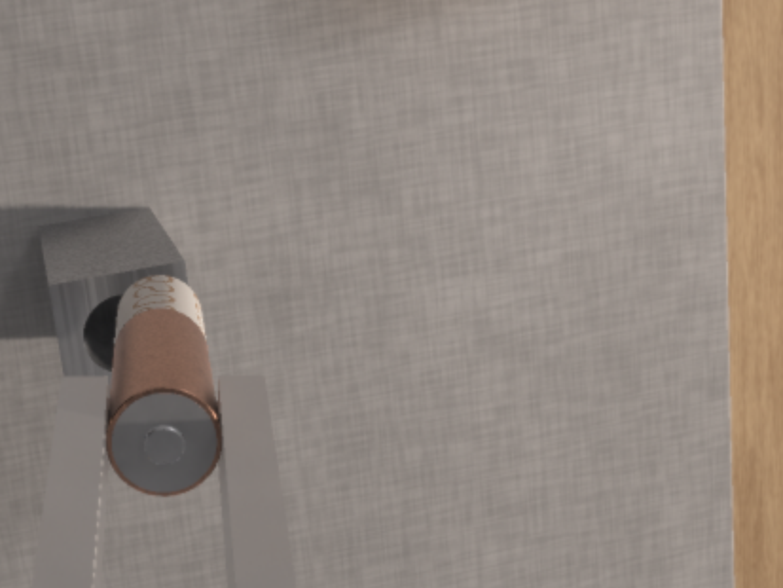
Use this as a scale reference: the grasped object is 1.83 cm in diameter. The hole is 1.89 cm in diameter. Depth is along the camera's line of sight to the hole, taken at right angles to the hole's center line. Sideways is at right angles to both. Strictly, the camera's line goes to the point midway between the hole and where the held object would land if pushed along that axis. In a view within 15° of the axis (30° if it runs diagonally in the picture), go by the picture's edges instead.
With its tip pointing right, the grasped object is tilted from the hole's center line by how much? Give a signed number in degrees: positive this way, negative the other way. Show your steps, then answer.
Tip at [159, 315]
50 mm back along its center line: [162, 405]
If it were straight, that would be at [203, 407]
The difference has a component of 36.9 px left
At about 5.88 px/mm, that's 36.9 / 5.88 = 6.3 mm
Its back end leans asin(6.3 / 50) = 7° that way, so its tip points right
Final answer: 7
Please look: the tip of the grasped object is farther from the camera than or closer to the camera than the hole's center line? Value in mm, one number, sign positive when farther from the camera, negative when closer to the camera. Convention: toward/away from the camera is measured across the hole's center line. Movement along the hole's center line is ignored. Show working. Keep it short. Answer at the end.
Tip at [159, 315], hole at [124, 334]
Gap along the axis ≈ 10.9 mm
Pushed straight in, it lands at [152, 300]
Its miss has a component of 20.2 px closer to the camera
Scale that way ≈ 4.15 px/mm
Offset = 20.2 / 4.15 = 4.9 mm
Final answer: -4.9
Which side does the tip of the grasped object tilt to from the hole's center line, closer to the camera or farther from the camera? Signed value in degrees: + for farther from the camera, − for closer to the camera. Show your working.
Tip at [159, 315]
50 mm back along its center line: [162, 405]
If it were straight, that would be at [203, 407]
The difference has a component of 16.9 px closer to the camera
At about 5.43 px/mm, that's 16.9 / 5.43 = 3.1 mm
Its back end leans asin(3.1 / 50) = 4° that way, so its tip points farther from the camera
Final answer: 4
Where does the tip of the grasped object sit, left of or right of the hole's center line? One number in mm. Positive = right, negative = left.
8.8
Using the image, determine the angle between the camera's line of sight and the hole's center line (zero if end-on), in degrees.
20 deg
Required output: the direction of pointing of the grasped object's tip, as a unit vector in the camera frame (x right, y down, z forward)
[-0.02, -0.17, 0.99]
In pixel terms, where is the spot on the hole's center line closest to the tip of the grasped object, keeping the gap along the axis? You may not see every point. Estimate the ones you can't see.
[130, 350]
